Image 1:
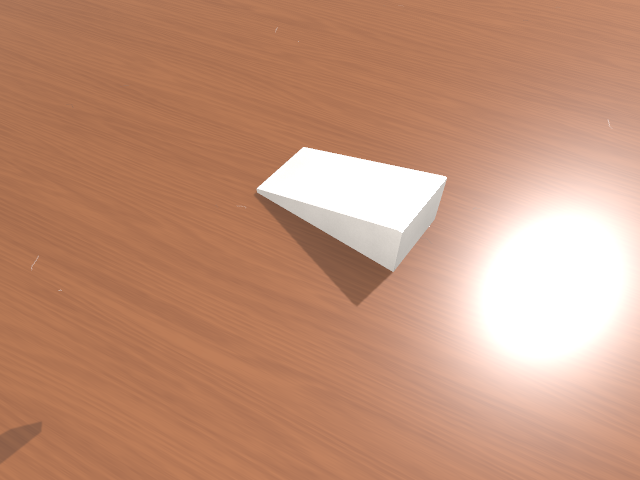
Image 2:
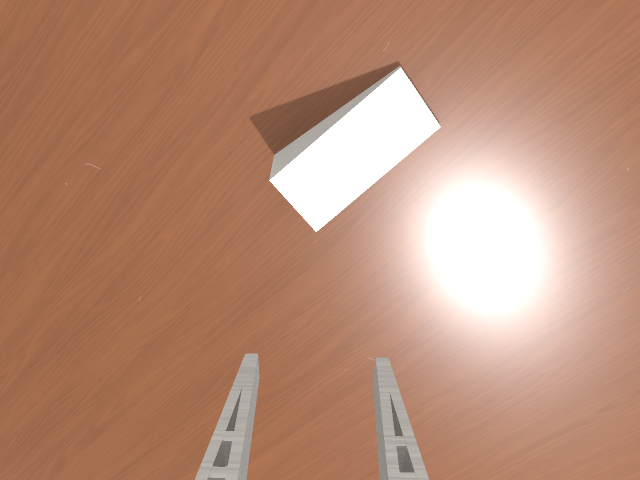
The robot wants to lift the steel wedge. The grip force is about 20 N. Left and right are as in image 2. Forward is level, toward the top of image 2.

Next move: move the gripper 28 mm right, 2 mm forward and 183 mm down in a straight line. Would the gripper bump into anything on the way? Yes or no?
Yes
